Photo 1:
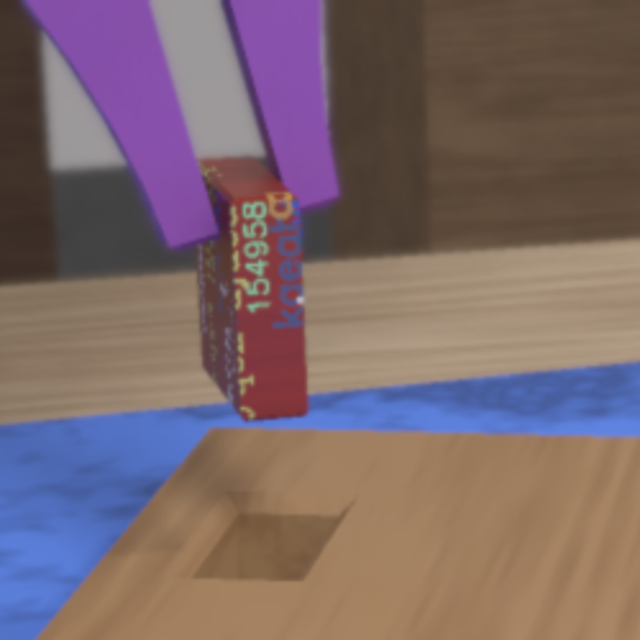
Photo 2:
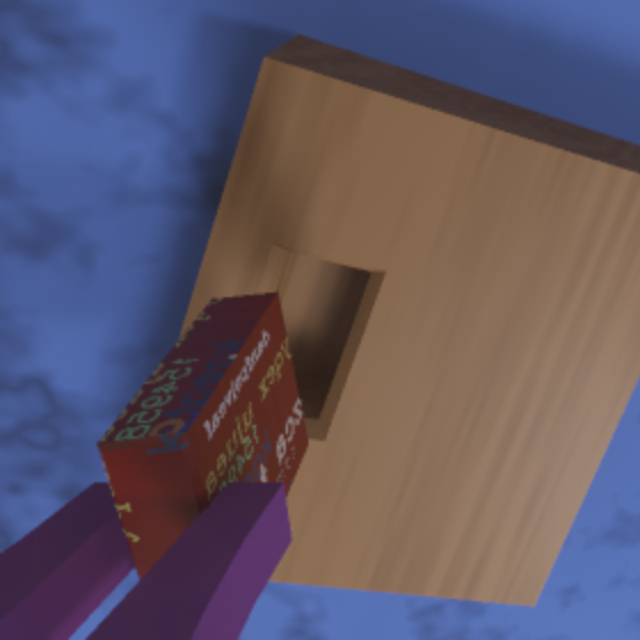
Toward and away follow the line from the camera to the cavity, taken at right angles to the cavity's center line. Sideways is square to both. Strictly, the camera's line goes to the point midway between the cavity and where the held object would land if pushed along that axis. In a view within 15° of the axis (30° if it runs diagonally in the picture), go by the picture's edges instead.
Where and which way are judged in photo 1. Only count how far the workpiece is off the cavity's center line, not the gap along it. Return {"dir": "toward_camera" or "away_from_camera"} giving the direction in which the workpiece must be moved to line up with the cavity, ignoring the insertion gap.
{"dir": "toward_camera"}
